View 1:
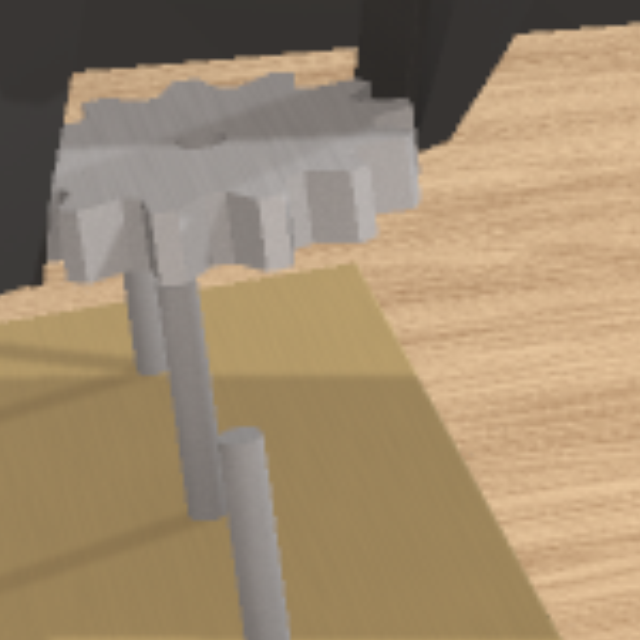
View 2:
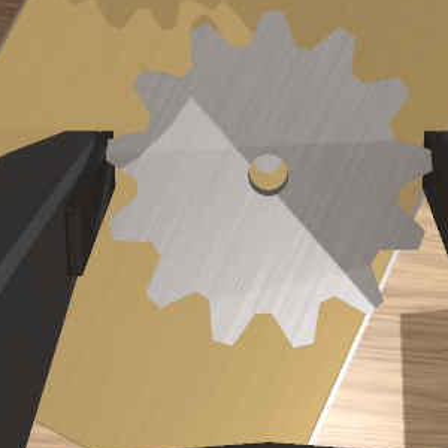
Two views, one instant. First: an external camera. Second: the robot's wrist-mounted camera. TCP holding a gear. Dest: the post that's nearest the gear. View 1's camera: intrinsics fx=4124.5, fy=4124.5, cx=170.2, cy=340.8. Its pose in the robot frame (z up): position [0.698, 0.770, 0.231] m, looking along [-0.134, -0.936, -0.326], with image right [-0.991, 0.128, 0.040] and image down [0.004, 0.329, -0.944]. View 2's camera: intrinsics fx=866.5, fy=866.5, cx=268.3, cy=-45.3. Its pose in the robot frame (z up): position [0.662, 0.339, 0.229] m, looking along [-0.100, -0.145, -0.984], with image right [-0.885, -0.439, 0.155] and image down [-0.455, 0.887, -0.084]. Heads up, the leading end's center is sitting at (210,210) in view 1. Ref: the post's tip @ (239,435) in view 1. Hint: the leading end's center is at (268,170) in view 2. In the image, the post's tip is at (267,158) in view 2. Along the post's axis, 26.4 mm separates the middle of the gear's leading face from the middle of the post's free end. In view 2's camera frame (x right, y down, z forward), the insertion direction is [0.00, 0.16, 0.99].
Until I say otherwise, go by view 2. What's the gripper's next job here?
It's lined up and straight, so guide it straight on.
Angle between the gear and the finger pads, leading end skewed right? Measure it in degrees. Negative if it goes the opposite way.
0
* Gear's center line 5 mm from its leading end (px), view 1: (204,166)
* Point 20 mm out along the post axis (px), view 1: (216,266)
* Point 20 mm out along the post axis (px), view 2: (267,167)
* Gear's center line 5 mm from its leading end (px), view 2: (268,173)
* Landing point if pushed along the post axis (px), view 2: (268,158)
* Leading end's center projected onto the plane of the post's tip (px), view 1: (241,435)
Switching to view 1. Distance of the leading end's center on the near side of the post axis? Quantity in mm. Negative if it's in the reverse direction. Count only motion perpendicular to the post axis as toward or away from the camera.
-0.1
